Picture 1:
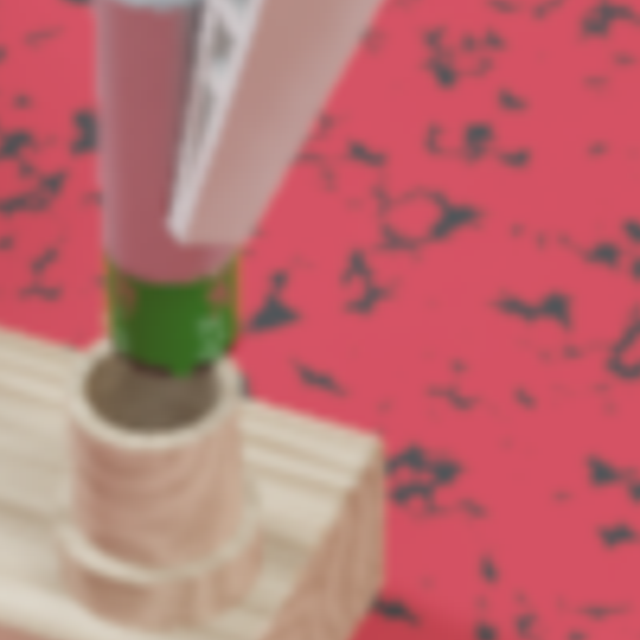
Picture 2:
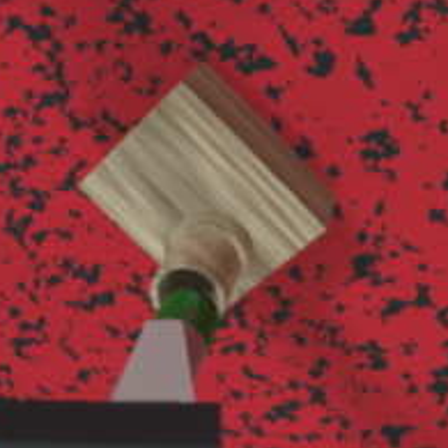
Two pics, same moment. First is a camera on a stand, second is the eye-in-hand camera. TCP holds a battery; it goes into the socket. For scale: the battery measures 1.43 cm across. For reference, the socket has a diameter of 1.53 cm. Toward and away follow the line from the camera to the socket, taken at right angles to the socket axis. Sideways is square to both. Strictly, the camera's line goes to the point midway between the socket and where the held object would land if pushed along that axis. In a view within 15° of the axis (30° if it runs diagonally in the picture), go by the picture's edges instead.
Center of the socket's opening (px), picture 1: [152, 387]
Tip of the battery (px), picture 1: [174, 334]
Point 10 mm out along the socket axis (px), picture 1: [150, 318]
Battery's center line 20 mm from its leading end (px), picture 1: [170, 190]
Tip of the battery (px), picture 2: [190, 314]
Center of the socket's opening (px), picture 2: [187, 297]
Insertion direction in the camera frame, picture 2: [0.27, -0.55, 0.79]
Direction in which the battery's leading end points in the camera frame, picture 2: [0.27, -0.56, 0.78]
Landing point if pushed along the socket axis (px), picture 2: [197, 299]
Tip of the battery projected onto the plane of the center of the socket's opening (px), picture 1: [176, 383]
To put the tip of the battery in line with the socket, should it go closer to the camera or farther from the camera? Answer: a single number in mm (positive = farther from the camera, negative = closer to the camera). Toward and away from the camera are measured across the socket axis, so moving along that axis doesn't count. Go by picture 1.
-0.5
